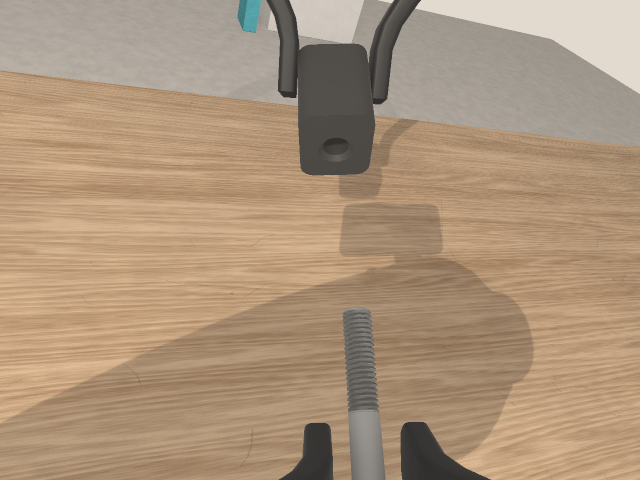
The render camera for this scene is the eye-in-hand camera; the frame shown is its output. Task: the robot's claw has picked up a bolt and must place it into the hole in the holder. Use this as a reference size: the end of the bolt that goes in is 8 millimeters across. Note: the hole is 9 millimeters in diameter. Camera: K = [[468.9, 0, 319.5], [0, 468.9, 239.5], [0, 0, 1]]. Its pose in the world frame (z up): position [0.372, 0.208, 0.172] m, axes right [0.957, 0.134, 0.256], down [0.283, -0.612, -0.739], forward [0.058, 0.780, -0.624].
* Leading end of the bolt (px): (356, 312)
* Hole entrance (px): (335, 150)
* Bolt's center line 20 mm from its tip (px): (362, 387)
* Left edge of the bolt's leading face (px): (342, 313)
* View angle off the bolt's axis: 70°
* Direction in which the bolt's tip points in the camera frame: [-0.03, -0.87, 0.49]
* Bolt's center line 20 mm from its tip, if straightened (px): (362, 387)

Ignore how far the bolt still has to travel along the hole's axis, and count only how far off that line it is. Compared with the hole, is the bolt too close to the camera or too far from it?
Too close

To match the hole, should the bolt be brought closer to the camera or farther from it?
Farther

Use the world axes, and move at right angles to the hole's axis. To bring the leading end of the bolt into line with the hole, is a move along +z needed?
No

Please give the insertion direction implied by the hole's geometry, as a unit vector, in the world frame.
[-0.25, 0.91, 0.33]

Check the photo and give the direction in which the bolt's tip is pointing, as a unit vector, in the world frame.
[-0.25, 0.91, 0.33]

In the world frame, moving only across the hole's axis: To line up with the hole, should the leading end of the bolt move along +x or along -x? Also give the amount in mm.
2.2 mm -x

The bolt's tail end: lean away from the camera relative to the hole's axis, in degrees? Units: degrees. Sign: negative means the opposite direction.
0
